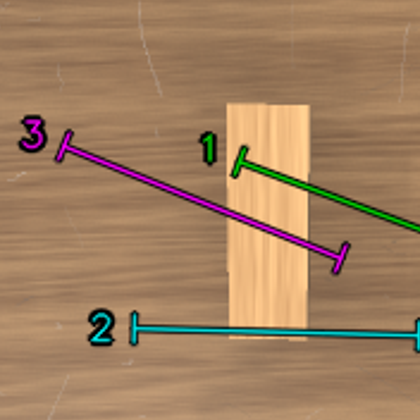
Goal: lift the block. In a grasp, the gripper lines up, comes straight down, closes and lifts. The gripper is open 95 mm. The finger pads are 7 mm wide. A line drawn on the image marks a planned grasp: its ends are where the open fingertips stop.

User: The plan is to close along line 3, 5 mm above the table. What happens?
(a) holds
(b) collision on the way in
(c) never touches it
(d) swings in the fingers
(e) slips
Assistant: a
